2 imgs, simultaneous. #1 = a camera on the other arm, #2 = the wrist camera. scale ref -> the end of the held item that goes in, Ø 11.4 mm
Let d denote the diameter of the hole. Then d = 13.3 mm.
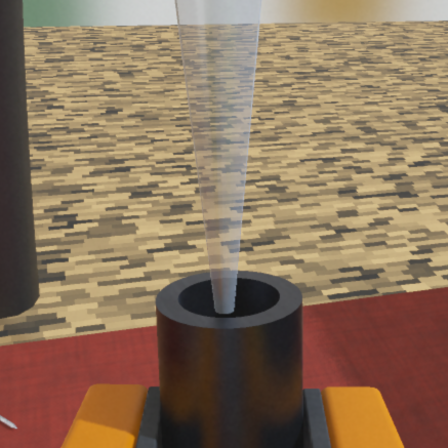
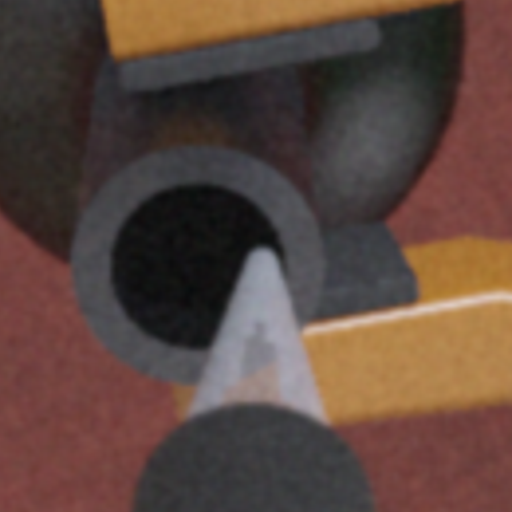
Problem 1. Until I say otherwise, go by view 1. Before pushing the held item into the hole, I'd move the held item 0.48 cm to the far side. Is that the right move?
Yes. It's already straight, so go ahead.
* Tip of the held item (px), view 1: [224, 310]
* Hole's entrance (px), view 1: [229, 296]
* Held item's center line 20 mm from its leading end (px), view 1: [221, 150]
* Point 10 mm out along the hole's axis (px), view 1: [227, 222]
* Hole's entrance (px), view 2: [197, 267]
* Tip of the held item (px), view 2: [262, 263]
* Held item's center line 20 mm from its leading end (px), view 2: [258, 360]
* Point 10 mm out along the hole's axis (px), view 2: [197, 313]
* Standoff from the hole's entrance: 0.02 cm
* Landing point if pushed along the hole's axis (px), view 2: [262, 263]
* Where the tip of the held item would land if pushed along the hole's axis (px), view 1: [224, 311]
